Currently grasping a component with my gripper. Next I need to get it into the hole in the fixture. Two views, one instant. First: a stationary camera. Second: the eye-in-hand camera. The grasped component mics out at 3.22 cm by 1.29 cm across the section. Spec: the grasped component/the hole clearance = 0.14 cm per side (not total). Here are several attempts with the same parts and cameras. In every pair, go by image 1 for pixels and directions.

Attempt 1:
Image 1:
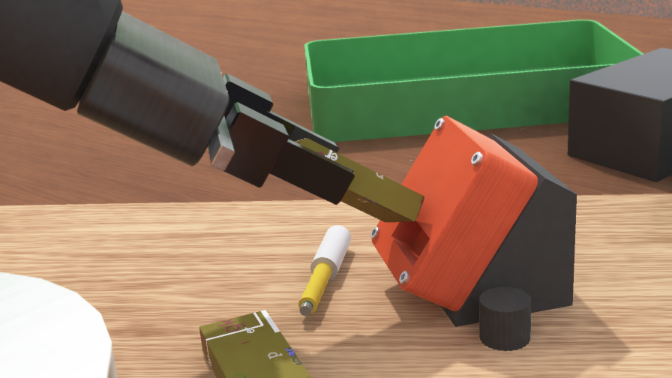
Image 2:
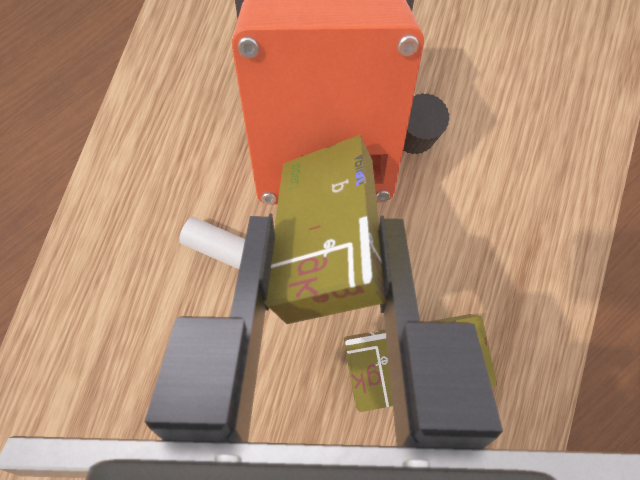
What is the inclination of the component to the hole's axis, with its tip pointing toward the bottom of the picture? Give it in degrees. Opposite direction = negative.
1
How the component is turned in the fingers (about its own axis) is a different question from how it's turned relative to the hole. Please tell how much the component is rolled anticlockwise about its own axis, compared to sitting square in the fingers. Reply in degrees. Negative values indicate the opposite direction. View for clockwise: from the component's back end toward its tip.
25
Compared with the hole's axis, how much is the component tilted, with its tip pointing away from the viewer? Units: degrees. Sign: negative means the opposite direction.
-3
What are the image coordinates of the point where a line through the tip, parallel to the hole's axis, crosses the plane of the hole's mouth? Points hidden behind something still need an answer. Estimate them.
(415, 214)
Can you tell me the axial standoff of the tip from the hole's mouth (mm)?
5.4 mm

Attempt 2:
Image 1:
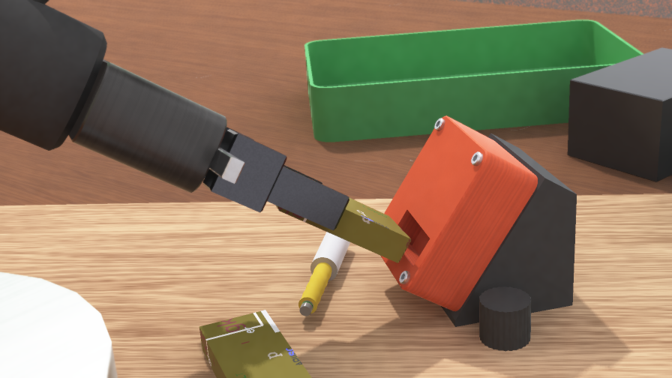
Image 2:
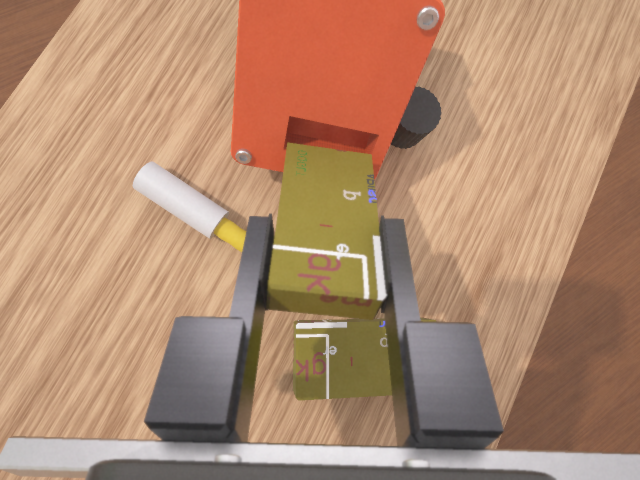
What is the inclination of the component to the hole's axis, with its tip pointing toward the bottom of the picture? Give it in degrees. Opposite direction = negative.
0
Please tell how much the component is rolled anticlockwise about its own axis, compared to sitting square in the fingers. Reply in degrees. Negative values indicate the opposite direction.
-9
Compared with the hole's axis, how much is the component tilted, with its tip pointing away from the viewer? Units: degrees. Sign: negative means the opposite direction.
0
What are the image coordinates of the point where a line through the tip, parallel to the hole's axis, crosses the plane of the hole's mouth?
(405, 244)
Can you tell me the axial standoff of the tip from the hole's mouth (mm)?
6.2 mm
